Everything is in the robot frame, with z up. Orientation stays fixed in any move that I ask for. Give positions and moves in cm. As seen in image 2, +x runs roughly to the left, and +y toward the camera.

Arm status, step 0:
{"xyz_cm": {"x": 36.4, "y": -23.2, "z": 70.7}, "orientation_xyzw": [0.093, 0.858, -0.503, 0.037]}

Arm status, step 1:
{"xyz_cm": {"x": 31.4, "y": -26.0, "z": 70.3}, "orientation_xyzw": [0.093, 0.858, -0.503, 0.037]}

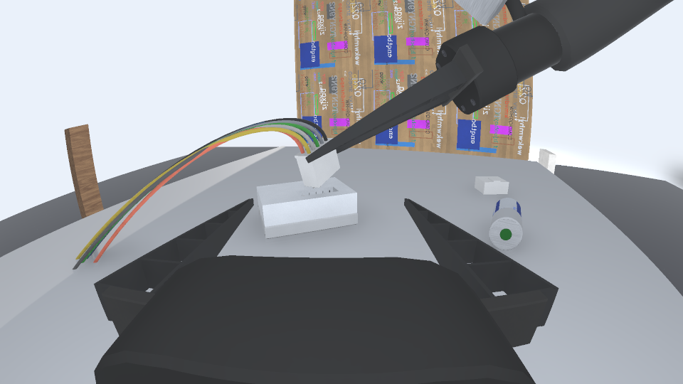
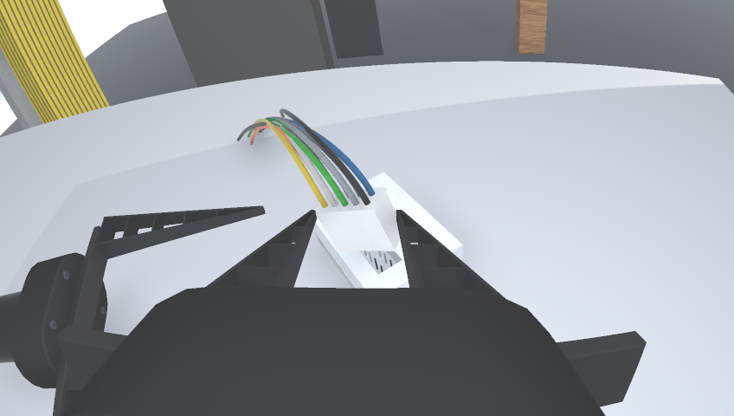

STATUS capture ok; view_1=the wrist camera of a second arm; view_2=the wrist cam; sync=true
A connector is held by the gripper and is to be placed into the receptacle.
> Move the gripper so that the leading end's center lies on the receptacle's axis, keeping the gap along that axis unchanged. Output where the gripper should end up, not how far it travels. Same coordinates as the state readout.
{"x": 31.4, "y": -26.6, "z": 70.3}
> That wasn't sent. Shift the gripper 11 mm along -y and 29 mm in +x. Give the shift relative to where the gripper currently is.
{"x": 2.9, "y": -1.1, "z": 0.0}
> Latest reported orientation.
[0.093, 0.858, -0.503, 0.037]
